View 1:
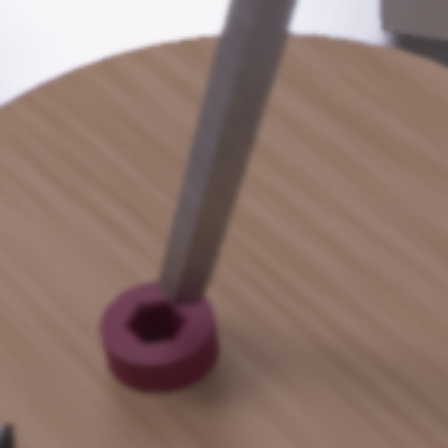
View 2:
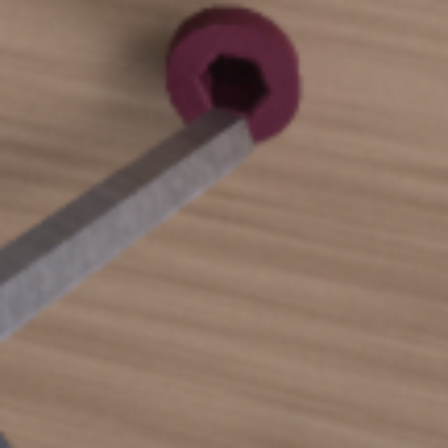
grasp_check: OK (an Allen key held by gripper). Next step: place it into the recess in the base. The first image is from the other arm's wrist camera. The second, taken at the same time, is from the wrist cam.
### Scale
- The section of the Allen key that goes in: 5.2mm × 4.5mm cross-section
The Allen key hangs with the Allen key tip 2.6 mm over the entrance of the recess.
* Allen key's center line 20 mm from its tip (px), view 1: (211, 187)
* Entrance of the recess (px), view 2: (232, 85)

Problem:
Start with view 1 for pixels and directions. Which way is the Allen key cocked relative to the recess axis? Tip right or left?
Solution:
Left

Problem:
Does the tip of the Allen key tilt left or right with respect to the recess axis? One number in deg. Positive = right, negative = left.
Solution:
-10.6
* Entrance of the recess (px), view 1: (157, 321)
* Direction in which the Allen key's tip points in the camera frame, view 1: [-0.22, 0.37, 0.90]
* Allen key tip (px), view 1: (183, 285)
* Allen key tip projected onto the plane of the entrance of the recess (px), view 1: (187, 304)
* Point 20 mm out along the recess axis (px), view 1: (126, 163)
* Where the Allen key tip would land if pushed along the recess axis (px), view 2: (227, 122)
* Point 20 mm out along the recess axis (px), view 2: (233, 194)
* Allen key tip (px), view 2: (227, 135)

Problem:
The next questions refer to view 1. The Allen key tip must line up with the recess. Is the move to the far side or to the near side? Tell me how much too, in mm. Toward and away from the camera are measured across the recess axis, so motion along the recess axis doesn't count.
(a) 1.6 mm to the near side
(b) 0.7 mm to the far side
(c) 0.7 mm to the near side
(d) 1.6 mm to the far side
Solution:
a

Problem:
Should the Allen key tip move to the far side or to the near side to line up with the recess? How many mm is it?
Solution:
1.6 mm to the near side
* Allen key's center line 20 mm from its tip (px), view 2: (114, 214)

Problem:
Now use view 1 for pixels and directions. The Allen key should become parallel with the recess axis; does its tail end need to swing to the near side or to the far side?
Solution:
Far side
